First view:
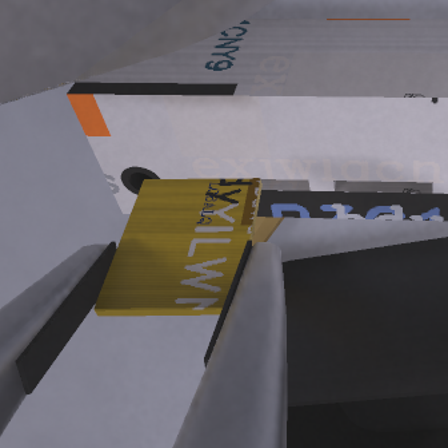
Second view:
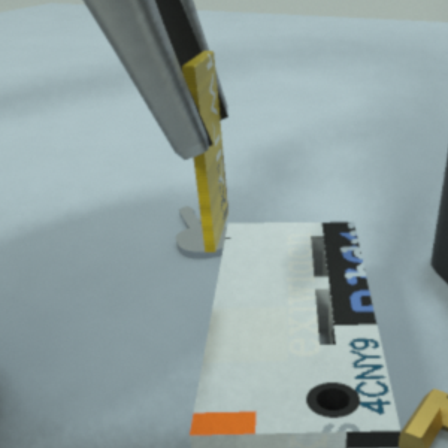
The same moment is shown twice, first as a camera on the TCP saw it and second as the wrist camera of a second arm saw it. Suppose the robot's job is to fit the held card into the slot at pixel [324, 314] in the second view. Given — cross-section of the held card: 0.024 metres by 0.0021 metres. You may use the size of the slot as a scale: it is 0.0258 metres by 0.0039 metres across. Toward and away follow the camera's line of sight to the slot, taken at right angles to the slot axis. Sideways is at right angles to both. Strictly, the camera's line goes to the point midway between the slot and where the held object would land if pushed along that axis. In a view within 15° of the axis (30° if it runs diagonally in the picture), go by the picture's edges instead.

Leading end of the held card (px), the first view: [203, 181]
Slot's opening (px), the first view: [261, 184]
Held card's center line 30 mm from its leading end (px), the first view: [169, 302]
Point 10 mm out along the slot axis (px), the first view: [253, 212]
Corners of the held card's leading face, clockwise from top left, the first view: [144, 178], [260, 177], [262, 184], [146, 186]
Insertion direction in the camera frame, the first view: [0.06, -0.69, 0.72]
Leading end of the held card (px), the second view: [217, 231]
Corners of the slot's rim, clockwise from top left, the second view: [314, 288], [329, 288], [336, 344], [319, 345]
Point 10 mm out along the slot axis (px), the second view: [325, 279]
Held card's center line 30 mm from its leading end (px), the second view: [200, 70]
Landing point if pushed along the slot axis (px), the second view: [228, 324]
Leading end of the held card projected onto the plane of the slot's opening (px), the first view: [230, 111]

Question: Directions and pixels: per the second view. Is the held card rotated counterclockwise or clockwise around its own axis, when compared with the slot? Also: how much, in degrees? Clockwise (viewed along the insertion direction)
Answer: Clockwise, 2°

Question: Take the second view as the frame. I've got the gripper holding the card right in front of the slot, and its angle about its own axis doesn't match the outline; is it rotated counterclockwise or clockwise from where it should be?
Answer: It's rotated 2° clockwise from where it should be.

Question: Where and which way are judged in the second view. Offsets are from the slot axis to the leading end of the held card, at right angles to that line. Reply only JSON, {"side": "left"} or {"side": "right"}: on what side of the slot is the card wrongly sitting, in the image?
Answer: {"side": "left"}

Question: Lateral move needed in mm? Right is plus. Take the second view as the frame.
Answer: 23.8 mm

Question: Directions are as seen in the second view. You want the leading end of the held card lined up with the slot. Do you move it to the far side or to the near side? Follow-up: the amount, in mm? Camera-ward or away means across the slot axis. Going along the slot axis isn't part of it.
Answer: Far side, 2.8 mm

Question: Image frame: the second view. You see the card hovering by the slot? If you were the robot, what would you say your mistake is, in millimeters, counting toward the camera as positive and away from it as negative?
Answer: +2.8 mm

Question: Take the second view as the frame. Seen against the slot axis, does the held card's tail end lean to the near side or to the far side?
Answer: Far side

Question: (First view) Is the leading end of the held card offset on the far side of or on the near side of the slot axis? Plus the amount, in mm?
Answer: Near side, 20.4 mm
